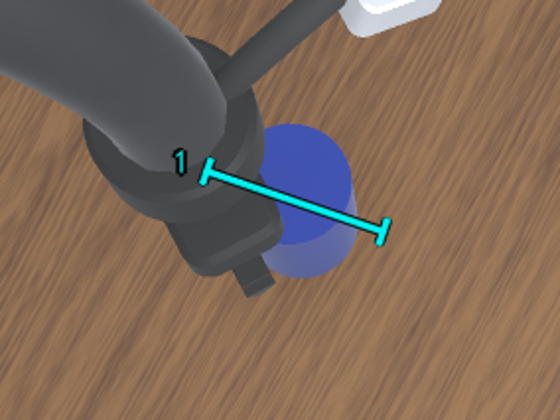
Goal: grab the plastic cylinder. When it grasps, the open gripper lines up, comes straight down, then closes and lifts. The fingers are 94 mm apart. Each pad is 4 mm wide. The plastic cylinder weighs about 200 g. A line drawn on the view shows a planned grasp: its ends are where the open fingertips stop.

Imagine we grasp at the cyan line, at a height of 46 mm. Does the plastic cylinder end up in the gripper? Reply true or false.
true
